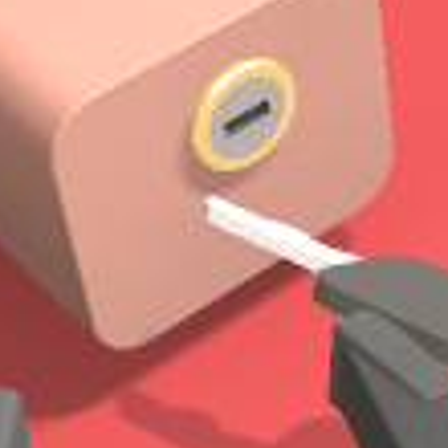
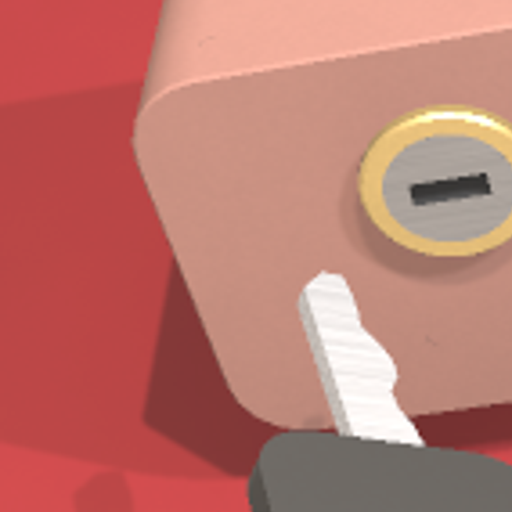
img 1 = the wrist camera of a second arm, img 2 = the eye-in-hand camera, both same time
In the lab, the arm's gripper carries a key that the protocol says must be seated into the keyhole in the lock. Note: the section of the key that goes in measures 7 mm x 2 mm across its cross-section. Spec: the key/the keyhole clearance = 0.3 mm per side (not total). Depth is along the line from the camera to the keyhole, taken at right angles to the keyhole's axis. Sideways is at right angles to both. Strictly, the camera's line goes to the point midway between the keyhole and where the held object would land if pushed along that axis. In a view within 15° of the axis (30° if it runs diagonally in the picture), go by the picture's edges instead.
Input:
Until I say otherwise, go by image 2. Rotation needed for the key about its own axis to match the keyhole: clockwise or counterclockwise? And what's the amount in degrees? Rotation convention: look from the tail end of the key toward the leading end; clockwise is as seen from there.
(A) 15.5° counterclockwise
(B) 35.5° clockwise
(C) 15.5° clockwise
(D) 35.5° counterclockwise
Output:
D

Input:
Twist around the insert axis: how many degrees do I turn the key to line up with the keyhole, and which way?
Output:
35.5°, counterclockwise

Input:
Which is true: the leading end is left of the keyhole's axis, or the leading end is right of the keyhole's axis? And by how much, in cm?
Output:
1.11 cm left

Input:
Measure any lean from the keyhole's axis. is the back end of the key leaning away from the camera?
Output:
no

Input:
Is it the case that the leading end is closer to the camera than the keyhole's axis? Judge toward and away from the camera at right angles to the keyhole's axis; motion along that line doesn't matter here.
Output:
No
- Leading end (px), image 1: (206, 203)
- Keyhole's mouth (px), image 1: (247, 118)
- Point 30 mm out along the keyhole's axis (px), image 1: (384, 228)
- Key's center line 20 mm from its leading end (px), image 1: (326, 259)
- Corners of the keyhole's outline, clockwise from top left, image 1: (223, 124), (268, 98), (270, 112), (226, 138)
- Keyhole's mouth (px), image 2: (450, 189)
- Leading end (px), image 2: (328, 282)
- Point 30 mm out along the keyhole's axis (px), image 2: (448, 413)
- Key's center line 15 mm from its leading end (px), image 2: (363, 384)
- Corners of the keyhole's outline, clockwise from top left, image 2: (408, 185), (486, 172), (491, 193), (414, 206)
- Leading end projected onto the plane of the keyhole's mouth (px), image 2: (332, 236)
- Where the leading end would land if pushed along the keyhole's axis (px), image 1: (177, 178)
